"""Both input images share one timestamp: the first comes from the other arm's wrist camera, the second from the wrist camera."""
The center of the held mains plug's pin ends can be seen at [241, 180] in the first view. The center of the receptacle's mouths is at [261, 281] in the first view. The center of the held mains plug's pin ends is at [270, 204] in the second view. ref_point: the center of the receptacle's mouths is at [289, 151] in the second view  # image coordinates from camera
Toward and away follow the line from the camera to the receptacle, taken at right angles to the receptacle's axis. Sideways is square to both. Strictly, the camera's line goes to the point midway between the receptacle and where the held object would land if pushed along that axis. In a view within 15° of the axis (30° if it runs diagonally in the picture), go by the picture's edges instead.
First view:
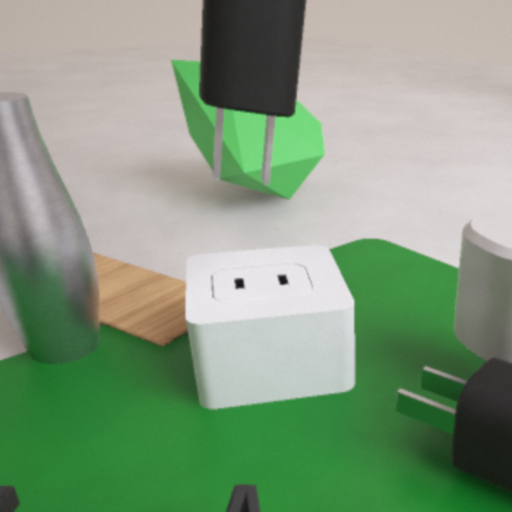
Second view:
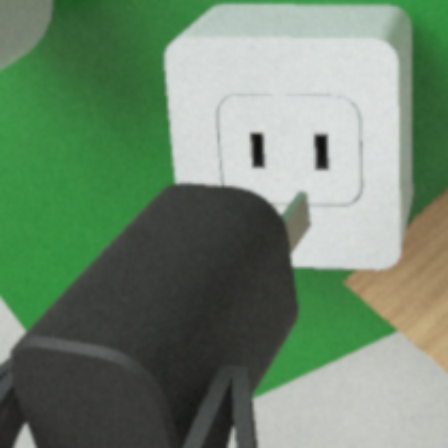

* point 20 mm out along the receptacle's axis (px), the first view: [255, 215]
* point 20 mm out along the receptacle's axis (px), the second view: [267, 192]
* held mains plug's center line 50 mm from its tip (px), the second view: [129, 388]
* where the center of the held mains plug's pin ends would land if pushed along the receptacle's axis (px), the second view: [304, 139]
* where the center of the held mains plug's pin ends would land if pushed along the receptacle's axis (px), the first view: [251, 286]

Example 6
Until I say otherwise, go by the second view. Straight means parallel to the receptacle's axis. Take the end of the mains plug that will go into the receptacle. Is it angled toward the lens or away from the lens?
Toward the lens

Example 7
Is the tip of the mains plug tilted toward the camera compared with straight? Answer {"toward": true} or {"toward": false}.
{"toward": true}

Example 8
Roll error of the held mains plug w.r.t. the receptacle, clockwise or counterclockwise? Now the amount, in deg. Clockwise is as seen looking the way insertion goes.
counterclockwise, 2°

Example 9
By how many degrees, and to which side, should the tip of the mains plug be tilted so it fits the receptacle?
6° to the left

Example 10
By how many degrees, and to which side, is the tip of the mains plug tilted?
6° to the right

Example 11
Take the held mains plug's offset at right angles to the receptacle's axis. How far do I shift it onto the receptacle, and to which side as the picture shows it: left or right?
1.4 mm to the left

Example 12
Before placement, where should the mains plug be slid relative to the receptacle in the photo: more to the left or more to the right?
It should be slid more to the left.

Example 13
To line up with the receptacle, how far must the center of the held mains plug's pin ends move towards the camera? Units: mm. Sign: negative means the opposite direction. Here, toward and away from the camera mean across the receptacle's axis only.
-3.8
